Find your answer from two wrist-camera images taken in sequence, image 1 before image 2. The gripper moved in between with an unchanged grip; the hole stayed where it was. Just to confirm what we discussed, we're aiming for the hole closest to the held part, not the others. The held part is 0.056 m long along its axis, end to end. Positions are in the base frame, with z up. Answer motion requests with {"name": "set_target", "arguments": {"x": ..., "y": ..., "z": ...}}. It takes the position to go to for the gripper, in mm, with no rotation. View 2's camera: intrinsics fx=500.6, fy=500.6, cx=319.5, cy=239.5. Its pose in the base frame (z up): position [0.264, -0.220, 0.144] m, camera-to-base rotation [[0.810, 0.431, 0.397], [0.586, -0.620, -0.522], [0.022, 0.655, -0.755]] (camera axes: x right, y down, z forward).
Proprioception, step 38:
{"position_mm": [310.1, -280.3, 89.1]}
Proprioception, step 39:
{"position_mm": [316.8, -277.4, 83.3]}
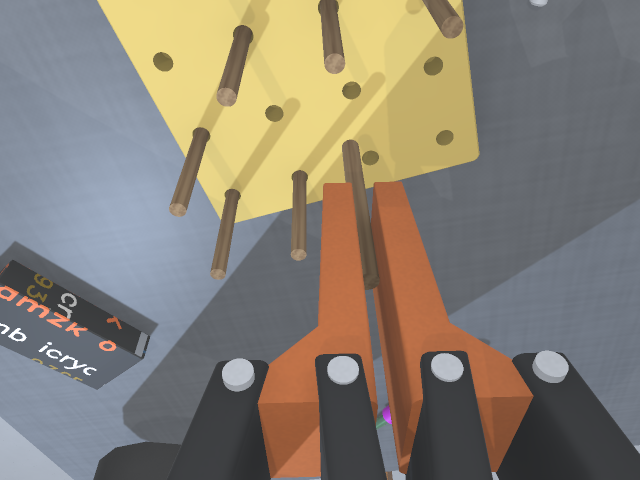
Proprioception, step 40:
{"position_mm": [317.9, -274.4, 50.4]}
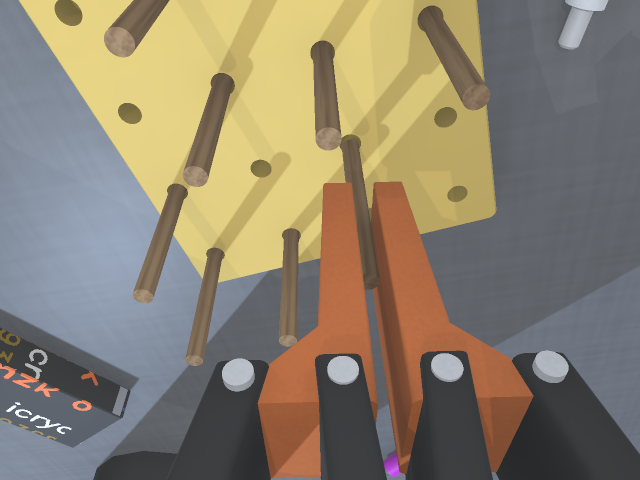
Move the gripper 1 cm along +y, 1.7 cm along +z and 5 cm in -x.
{"name": "set_target", "arguments": {"x": 267.9, "y": -264.4, "z": 67.4}}
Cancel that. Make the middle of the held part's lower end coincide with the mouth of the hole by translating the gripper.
{"name": "set_target", "arguments": {"x": 317.3, "y": -273.6, "z": 50.2}}
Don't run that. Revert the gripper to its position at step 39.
{"name": "set_target", "arguments": {"x": 316.8, "y": -277.4, "z": 83.3}}
